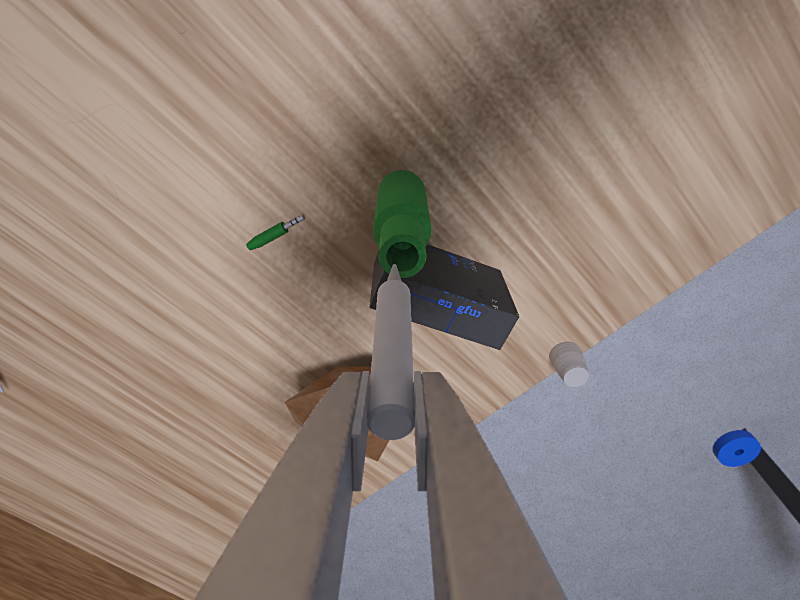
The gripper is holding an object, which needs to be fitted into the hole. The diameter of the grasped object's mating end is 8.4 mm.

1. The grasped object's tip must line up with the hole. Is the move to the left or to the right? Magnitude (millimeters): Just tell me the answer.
Right, 3 mm
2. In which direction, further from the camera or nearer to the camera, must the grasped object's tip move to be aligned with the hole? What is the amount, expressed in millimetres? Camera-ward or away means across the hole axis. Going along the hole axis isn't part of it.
Nearer, 2 mm
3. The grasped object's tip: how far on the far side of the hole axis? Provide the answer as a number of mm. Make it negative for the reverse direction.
2
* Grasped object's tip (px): (394, 265)
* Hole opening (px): (402, 256)
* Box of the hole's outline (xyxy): [386, 241, 418, 271]
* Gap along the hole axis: 5 mm
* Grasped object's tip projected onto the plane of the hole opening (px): (394, 261)
